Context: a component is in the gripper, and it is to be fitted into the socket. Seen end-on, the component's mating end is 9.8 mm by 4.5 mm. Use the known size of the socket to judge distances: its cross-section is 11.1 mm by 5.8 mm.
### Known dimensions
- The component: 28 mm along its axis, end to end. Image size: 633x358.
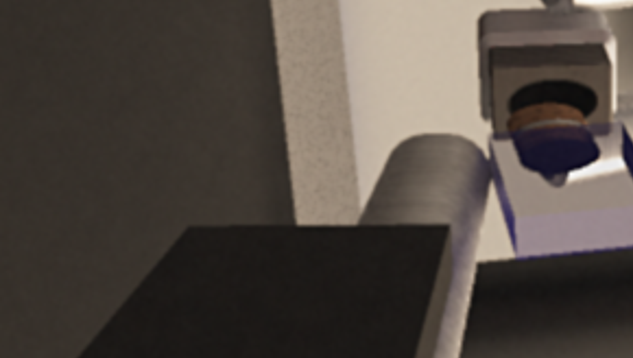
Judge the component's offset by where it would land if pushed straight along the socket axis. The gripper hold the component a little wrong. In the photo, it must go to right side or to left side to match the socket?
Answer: Right side
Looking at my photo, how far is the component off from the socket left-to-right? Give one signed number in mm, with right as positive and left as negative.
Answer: -1.5 mm
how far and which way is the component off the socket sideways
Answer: 1.5 mm left
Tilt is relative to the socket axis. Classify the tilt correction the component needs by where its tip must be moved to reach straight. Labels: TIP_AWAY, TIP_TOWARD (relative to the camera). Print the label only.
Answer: TIP_AWAY
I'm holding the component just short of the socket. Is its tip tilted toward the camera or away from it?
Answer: Toward the camera.
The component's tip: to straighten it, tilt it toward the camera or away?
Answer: Away, by 5°.
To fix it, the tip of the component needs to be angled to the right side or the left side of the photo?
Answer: It needs to be angled to the right side.
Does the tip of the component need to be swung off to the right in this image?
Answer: Yes.
